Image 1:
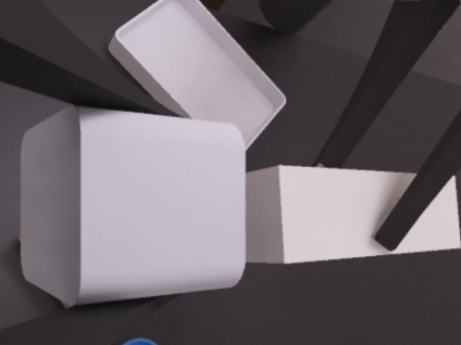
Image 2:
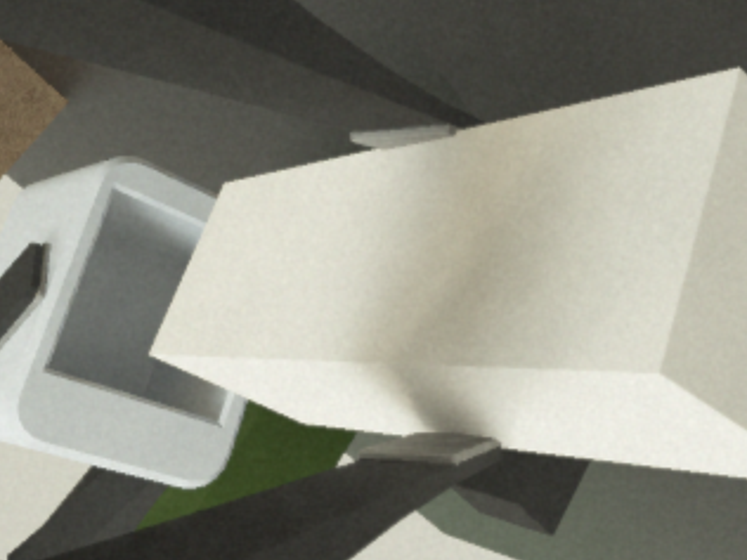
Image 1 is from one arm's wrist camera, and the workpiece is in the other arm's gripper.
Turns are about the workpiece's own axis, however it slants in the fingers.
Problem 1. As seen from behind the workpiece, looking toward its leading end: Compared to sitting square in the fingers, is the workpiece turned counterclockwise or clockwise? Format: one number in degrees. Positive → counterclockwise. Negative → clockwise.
-26.2
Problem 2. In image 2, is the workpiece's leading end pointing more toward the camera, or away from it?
away
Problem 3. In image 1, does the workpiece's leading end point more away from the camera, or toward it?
toward
